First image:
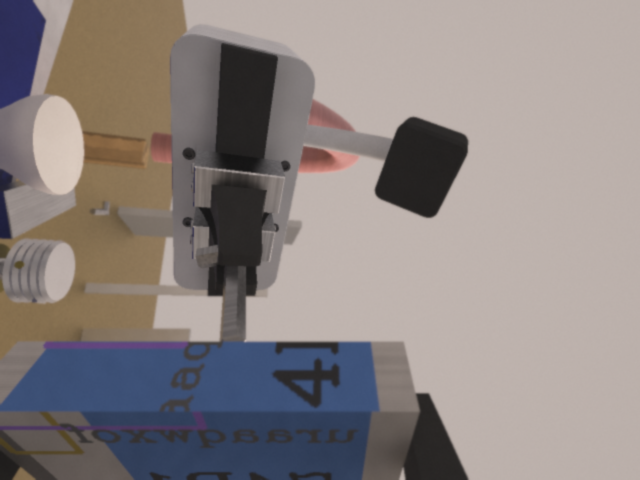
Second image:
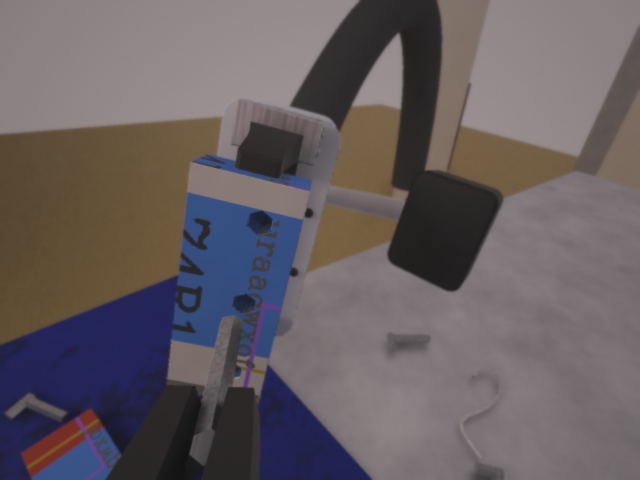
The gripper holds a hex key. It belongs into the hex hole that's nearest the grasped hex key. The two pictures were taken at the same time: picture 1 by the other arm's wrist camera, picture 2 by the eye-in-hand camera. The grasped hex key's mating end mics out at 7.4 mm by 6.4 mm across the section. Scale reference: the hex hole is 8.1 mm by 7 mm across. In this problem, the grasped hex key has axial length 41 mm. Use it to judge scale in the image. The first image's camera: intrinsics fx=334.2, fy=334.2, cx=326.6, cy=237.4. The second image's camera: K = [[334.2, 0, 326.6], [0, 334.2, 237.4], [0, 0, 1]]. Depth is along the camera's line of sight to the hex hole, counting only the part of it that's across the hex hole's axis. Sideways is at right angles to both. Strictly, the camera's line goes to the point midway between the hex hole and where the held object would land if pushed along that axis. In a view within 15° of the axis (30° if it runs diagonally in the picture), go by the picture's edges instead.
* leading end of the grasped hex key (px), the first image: [232, 344]

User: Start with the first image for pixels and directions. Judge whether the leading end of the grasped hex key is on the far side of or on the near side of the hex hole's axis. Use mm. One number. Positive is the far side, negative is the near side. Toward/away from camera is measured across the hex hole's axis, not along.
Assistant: 1.6

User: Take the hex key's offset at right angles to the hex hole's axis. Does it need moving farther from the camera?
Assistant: No.
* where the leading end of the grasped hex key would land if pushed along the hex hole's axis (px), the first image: [223, 377]

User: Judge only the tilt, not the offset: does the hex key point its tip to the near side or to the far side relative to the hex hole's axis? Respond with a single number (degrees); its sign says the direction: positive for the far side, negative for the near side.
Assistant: 2.8

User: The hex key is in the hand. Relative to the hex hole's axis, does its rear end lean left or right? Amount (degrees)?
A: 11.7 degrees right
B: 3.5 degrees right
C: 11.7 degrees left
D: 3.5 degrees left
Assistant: C
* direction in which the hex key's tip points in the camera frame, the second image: [-0.08, -0.55, 0.83]
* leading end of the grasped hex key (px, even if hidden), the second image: [232, 322]
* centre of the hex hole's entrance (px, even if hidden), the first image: [223, 373]

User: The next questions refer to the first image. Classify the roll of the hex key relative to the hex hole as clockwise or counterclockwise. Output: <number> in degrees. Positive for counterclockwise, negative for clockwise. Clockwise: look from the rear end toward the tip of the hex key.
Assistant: -6.0

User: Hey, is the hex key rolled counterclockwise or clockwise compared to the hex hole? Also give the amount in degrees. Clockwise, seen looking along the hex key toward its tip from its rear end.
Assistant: clockwise, 6.0 degrees
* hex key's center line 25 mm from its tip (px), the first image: [235, 277]
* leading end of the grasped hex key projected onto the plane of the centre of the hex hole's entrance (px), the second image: [239, 304]
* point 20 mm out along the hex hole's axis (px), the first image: [240, 312]
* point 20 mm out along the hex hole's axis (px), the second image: [228, 344]
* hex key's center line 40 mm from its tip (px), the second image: [201, 468]
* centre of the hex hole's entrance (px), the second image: [244, 304]

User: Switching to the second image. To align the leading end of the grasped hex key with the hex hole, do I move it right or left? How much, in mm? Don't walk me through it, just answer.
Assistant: right, 1.5 mm

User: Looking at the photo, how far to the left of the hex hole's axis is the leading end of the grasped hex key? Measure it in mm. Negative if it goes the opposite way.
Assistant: 1.5

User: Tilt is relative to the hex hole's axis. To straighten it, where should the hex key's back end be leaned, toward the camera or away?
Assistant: It should be leaned toward the camera.
